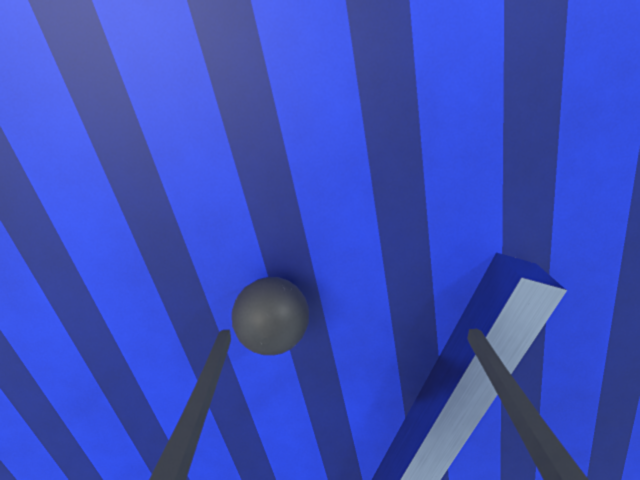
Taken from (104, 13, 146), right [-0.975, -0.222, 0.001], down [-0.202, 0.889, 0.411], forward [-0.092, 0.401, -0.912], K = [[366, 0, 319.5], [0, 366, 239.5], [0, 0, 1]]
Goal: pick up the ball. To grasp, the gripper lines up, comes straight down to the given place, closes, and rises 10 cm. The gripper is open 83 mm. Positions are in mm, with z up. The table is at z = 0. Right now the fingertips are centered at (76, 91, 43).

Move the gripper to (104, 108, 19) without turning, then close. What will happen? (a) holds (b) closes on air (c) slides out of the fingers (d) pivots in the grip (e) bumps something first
a
